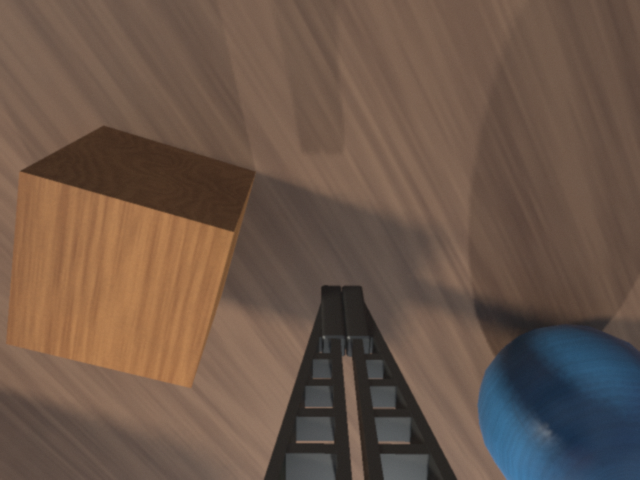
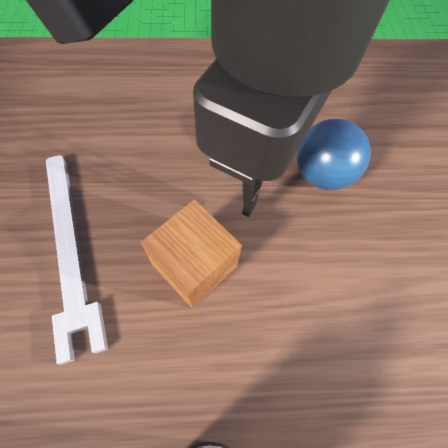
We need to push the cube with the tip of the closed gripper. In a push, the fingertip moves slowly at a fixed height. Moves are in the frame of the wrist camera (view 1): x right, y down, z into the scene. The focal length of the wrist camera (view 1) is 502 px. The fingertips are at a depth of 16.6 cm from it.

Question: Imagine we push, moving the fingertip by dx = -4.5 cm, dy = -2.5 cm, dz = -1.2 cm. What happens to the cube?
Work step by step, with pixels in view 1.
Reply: The push goes from [341, 294] to [196, 217].
In view 1, it goes mostly left.
The center of mass is at [144, 248]. Projected to the push's height, it's at [149, 241].
The push's line passes above the center of mass.
Pushing left, above the center of mass, turns it counterclockwise.
Answer: It slides, and turns counterclockwise by about 25° (seen from above).

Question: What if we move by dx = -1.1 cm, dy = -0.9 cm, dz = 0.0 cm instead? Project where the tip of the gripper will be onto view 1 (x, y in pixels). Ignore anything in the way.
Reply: [308, 267]

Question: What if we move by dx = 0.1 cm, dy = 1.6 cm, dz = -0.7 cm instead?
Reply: [346, 346]

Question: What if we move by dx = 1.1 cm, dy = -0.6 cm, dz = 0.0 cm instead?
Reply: [373, 276]

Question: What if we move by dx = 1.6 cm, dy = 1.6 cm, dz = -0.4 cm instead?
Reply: [393, 345]
